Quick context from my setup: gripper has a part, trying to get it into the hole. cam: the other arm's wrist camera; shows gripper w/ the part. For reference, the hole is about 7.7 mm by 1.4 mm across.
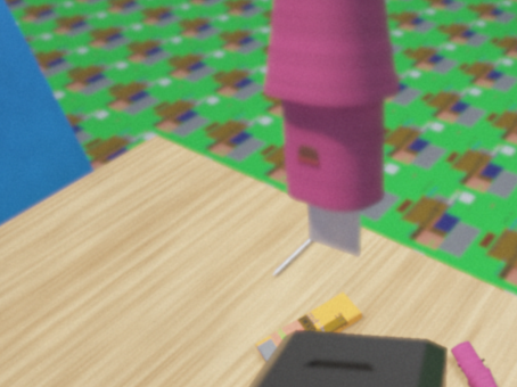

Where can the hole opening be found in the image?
(340, 365)
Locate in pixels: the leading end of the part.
(337, 246)
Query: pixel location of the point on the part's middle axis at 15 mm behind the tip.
(333, 110)
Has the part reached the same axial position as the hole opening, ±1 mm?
No
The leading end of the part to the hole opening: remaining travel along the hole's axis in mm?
11.2 mm
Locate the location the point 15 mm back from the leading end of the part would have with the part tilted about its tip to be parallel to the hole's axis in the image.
(335, 107)
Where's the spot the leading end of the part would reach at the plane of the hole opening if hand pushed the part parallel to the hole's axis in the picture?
(338, 340)
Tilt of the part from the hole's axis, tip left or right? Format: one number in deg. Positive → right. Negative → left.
0.8
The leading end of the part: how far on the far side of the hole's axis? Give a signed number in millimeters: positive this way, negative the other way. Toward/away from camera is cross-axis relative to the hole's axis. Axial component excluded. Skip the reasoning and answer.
5.2
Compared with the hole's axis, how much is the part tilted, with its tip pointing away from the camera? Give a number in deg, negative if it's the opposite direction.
7.7
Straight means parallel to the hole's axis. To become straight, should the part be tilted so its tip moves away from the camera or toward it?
It should be tilted so its tip moves toward the camera.
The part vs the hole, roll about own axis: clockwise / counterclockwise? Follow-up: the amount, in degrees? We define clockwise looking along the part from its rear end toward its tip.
25.5 degrees clockwise
